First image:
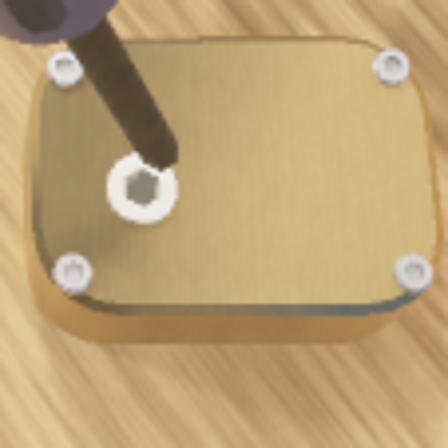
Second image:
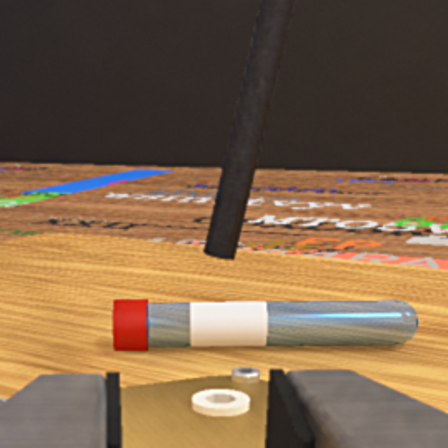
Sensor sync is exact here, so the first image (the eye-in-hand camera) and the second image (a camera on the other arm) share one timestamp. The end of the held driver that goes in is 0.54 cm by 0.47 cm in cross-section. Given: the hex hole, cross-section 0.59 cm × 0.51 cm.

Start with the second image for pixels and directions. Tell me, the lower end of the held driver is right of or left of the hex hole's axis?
left

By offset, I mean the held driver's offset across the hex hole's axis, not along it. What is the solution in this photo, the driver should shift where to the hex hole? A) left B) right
B

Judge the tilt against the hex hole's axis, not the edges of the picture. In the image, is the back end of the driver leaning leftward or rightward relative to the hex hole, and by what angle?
Rightward, 12.6°

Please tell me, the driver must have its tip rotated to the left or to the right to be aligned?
To the right.

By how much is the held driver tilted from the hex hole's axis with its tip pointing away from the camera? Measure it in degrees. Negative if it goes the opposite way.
-6.6

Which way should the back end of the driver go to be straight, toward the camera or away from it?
Toward the camera, by 6.6°.

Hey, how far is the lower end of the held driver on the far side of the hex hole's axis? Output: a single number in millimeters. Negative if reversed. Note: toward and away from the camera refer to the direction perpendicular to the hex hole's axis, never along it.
+1.3

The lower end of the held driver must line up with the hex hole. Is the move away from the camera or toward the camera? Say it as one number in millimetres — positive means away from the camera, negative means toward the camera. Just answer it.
-1.3

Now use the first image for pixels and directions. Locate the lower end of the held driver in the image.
(160, 152)

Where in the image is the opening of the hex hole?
(142, 187)

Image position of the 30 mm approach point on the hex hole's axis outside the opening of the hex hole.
(163, 131)

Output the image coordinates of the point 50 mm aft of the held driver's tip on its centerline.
(97, 48)

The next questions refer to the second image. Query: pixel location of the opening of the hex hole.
(220, 398)

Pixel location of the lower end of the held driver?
(218, 257)

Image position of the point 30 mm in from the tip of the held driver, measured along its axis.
(261, 74)

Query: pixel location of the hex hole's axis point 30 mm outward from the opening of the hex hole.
(222, 228)

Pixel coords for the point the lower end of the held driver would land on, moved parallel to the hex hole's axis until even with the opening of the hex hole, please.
(217, 396)

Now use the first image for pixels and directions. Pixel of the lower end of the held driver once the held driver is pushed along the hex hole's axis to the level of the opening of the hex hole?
(143, 197)

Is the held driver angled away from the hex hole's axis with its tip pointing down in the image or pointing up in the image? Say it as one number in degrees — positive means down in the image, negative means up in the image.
-0.8
